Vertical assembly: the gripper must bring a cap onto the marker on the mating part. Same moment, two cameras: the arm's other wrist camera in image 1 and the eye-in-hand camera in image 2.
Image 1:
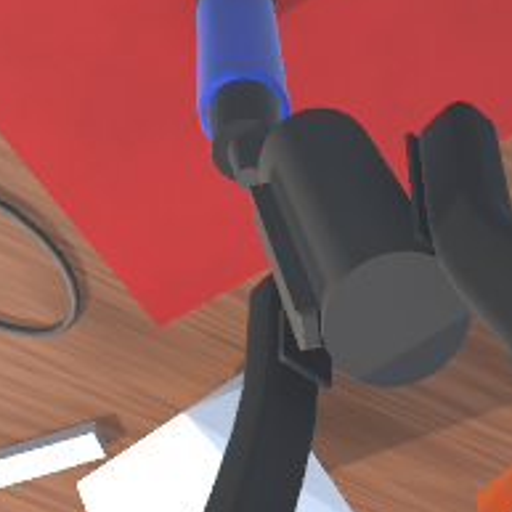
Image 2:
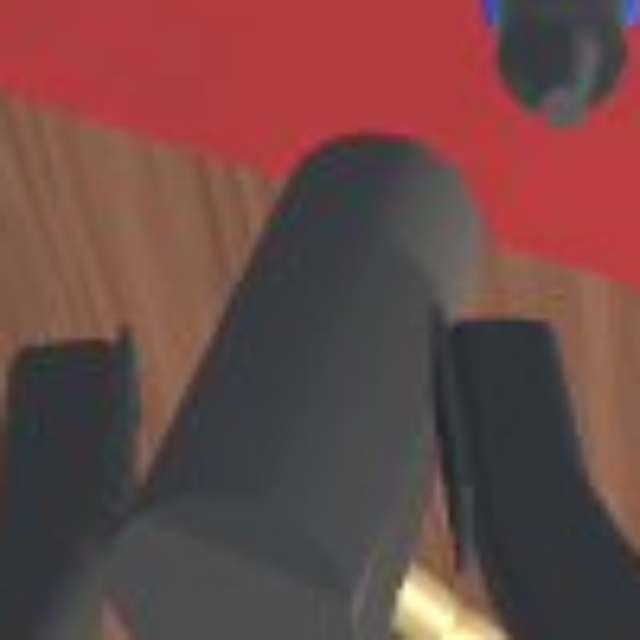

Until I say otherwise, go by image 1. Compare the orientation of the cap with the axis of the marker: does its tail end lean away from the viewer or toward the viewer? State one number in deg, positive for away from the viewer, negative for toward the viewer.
-6
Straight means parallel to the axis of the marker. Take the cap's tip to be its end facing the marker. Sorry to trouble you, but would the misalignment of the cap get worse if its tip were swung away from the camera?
Yes
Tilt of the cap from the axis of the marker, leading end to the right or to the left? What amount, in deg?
6 deg left
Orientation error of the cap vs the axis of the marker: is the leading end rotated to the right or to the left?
Left
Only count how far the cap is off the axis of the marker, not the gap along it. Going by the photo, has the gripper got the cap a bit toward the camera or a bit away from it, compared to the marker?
A bit toward the camera, 9.7 mm.
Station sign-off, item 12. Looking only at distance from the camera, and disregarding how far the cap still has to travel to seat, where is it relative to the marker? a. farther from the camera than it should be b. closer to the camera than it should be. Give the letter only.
b
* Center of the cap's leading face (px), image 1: [316, 163]
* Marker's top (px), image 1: [249, 178]
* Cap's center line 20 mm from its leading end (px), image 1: [348, 224]
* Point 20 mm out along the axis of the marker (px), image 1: [255, 250]
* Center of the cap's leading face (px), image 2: [380, 223]
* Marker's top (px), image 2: [562, 107]
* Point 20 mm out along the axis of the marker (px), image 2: [564, 240]
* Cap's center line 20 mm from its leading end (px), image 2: [319, 372]
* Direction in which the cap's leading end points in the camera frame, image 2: [0.24, -0.64, 0.73]
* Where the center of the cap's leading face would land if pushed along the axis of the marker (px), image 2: [391, 115]
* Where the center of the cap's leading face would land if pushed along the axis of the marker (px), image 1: [306, 108]
